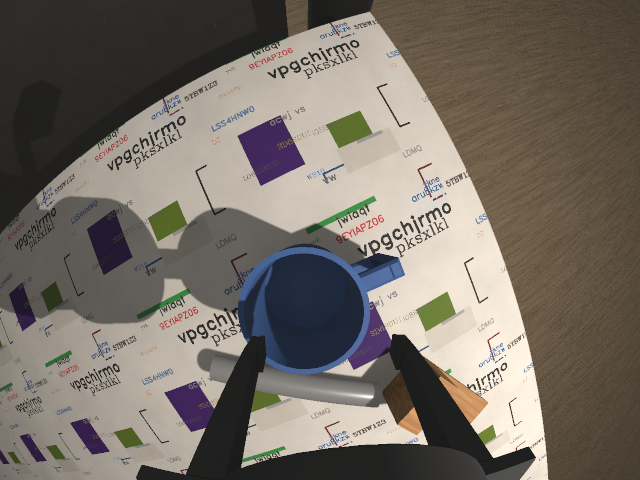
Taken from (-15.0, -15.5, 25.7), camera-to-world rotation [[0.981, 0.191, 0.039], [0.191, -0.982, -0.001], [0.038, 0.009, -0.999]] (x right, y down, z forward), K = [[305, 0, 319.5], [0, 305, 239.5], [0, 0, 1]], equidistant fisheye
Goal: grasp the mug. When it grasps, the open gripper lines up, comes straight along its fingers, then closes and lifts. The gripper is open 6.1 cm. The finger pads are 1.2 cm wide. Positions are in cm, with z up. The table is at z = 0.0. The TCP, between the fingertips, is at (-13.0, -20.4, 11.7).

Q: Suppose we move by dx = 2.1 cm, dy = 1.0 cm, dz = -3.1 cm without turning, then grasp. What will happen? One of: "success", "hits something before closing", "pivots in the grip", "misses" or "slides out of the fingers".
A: success

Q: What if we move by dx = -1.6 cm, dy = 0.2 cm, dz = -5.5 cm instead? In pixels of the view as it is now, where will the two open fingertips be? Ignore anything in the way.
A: (254, 309) and (346, 310)

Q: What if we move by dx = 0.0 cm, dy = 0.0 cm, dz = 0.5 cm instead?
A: (264, 348) and (393, 347)

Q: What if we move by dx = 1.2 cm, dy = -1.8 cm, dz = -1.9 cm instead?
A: (286, 367) and (394, 364)

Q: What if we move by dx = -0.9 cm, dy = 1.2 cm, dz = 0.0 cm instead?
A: (251, 317) and (379, 317)

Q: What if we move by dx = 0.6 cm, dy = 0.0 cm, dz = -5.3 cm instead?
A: (285, 319) and (378, 318)

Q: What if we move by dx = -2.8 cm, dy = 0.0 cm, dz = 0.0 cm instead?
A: (211, 332) and (336, 336)

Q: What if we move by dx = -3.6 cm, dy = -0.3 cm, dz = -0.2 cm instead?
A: (196, 333) and (318, 338)

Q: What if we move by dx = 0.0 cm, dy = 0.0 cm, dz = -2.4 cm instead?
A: (271, 330) and (379, 329)
